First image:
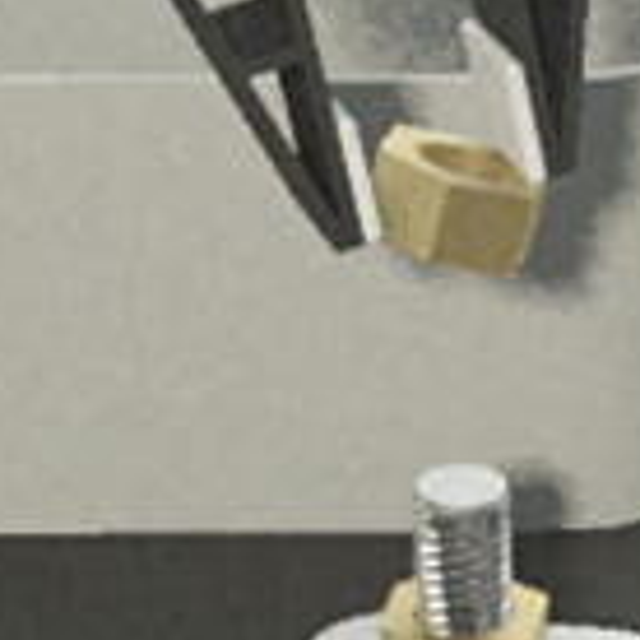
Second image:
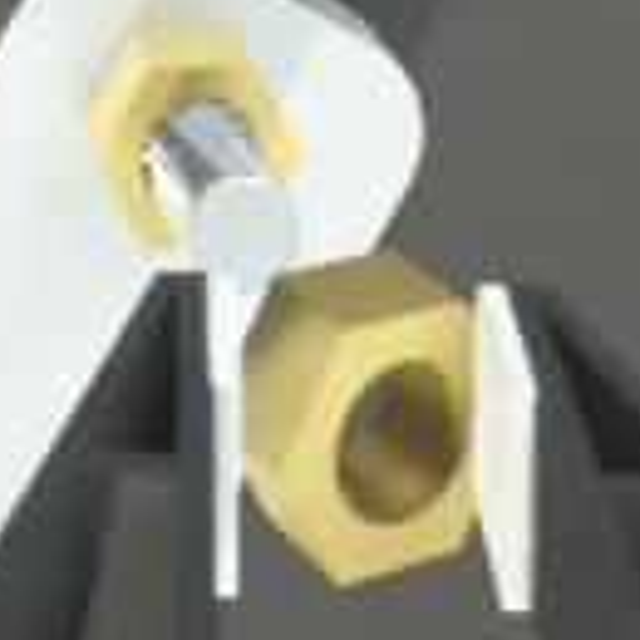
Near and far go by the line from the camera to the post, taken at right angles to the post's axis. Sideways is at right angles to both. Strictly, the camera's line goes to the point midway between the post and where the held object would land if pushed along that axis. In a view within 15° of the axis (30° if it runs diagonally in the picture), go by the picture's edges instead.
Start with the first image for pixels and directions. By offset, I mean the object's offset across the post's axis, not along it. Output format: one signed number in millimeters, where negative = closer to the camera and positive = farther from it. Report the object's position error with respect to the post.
2.9
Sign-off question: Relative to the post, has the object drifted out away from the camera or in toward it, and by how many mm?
Out away from the camera, 2.9 mm
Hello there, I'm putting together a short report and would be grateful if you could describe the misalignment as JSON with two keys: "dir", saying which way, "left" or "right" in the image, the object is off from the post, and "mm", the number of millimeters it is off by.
{"dir": "left", "mm": 1.6}
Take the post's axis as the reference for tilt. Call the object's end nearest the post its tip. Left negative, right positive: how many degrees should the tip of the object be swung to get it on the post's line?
17°
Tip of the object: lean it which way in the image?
Right
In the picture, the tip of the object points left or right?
left
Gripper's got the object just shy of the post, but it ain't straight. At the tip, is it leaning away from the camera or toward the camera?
Toward
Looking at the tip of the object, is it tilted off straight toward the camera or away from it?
Toward
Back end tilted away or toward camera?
away
